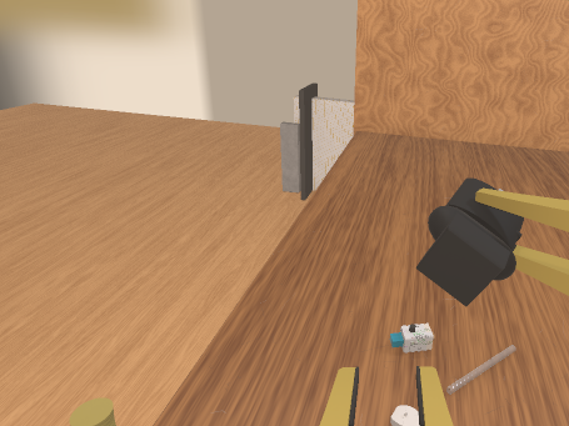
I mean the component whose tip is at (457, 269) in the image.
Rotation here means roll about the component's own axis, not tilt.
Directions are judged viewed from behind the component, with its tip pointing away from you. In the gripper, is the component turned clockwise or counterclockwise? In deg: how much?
Counterclockwise, 27°
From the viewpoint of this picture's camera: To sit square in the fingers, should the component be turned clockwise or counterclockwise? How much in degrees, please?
Counterclockwise, 27°
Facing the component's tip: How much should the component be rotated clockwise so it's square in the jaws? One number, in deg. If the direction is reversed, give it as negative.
-27
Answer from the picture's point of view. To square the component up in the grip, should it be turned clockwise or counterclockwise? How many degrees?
Counterclockwise, 27°
